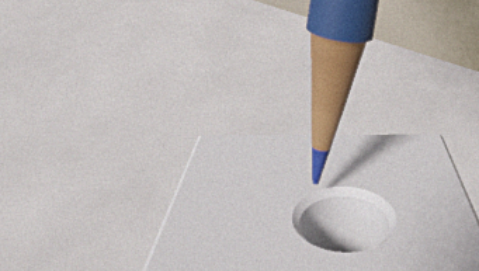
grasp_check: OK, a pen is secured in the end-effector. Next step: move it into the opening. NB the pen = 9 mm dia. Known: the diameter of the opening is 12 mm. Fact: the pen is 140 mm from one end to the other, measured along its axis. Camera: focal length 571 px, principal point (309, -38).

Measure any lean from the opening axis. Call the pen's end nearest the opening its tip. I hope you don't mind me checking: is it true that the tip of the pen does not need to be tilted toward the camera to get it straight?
Yes
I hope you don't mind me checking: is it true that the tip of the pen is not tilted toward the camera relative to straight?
No
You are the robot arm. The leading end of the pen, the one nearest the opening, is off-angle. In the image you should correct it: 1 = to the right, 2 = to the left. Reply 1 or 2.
1
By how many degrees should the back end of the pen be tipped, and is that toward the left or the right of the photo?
9°, toward the left.
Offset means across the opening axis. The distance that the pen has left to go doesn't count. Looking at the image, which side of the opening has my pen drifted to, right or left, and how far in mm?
Left, 3.8 mm
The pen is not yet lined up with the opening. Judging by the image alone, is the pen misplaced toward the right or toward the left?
Toward the left
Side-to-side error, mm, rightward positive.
-3.8 mm
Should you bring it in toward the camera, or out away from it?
In toward the camera
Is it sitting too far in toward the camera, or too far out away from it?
Too far out away from it
